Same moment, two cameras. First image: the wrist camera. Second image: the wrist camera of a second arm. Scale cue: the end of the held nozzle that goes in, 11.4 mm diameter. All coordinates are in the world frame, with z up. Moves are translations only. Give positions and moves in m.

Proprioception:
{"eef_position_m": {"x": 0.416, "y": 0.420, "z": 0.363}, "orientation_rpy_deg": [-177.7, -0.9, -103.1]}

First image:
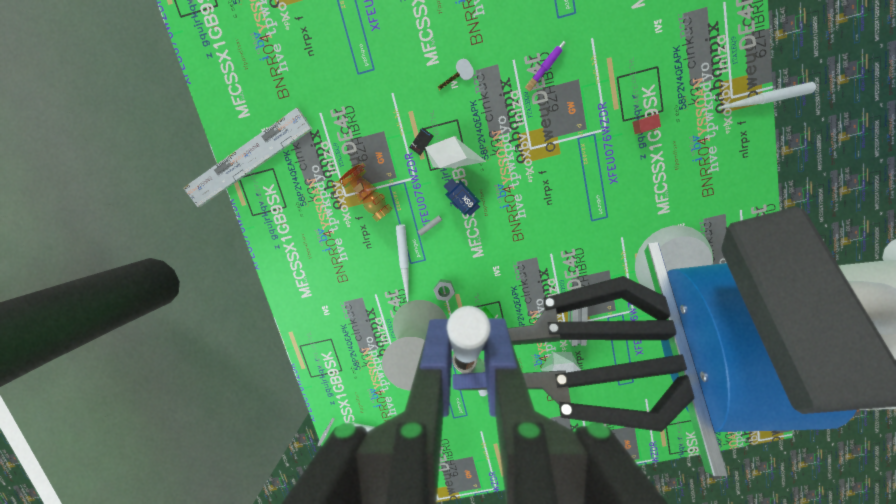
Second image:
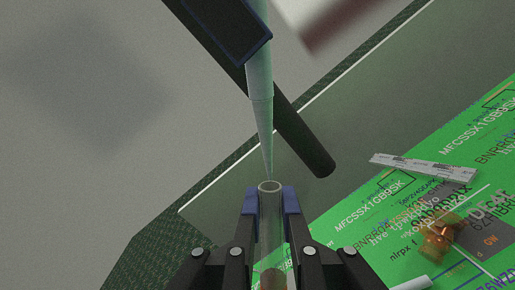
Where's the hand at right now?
{"x": 0.416, "y": 0.420, "z": 0.363}
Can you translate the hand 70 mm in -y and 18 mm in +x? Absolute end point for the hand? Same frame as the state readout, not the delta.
{"x": 0.434, "y": 0.350, "z": 0.363}
